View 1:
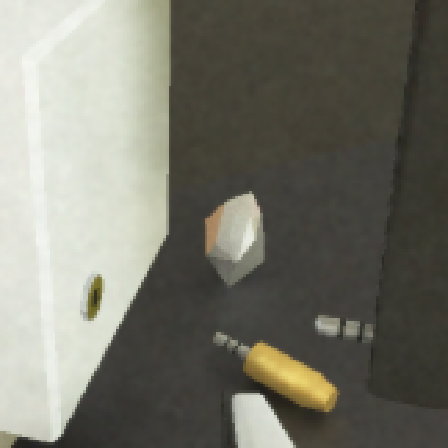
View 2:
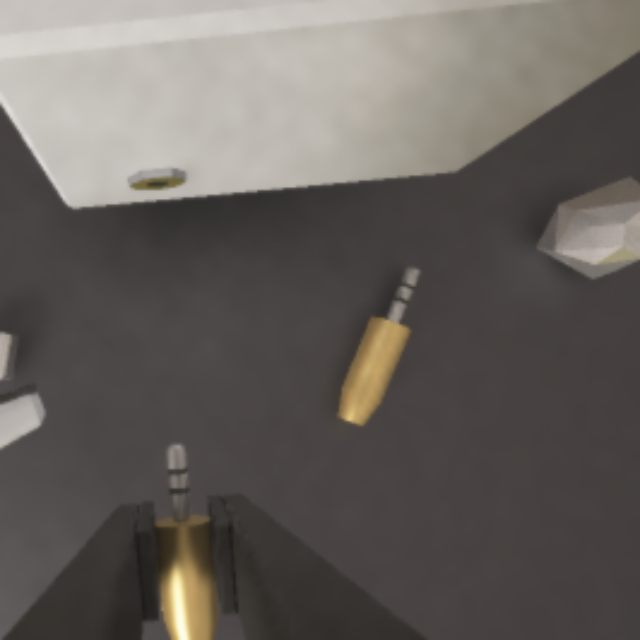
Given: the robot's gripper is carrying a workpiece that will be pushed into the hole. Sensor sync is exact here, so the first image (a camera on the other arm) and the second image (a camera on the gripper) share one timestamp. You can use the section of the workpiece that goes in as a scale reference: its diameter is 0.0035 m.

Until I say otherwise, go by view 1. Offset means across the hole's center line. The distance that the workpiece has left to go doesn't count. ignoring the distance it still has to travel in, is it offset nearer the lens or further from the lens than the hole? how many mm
nearer the lens, 2.7 mm
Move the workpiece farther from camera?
Yes
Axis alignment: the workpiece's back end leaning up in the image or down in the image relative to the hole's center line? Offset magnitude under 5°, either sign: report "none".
none
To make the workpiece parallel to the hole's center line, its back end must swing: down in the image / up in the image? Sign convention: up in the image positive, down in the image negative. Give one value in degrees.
-1
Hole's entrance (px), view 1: (95,297)
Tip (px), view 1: (316,324)
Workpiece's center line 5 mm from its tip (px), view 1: (343,329)
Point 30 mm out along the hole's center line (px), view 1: (240,325)
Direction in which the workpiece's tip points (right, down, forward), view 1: [-0.97, -0.15, 0.21]
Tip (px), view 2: (175,444)
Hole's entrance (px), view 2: (157,183)
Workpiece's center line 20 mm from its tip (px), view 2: (185,553)
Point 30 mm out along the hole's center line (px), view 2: (170,361)
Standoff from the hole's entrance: 44.6 mm
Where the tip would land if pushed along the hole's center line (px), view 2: (155,178)
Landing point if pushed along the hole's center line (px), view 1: (94,282)
